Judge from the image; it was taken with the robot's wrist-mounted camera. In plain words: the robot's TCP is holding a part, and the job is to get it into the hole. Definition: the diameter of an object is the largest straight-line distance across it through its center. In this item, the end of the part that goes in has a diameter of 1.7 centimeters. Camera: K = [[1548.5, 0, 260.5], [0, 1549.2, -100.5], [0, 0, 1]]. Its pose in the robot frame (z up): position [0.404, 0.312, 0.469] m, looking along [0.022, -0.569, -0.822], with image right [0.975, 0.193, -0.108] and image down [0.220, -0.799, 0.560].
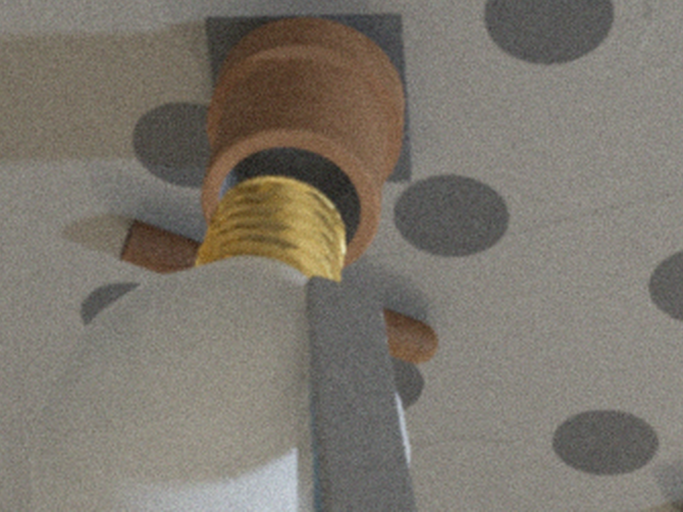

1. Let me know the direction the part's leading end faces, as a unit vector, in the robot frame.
[0.09, -0.18, -0.98]
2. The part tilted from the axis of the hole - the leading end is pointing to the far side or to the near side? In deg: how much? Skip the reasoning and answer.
0.8 deg to the far side
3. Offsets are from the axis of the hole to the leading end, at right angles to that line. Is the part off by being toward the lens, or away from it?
Toward the lens, 3.6 mm.
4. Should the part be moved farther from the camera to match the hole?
Yes
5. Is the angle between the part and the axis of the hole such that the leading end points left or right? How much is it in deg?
2.0 deg right
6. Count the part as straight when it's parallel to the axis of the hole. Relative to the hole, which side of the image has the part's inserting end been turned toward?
Right
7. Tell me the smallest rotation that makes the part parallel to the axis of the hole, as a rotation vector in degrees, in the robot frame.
[1, 2, 0]
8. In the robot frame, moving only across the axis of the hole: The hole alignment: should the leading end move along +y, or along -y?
-y
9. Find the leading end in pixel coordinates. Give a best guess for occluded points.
(278, 230)
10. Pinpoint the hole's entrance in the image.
(289, 207)
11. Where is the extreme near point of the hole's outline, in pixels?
(300, 148)
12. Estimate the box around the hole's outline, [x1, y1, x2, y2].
[218, 147, 361, 265]
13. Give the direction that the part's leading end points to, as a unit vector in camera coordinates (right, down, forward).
[0.16, -0.39, 0.91]
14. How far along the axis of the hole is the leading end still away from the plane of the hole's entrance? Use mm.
10.1 mm
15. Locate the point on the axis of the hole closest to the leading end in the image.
(280, 256)
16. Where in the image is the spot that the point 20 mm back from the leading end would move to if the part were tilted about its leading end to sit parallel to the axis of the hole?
(257, 340)
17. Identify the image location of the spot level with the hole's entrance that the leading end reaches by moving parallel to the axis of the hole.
(287, 183)
